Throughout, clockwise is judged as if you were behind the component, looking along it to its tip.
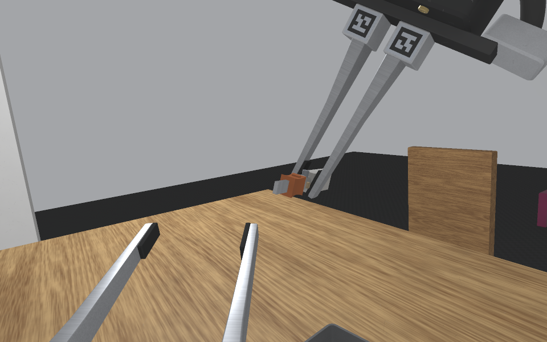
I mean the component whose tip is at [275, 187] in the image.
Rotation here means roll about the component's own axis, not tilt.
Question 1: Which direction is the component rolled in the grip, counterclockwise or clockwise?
clockwise
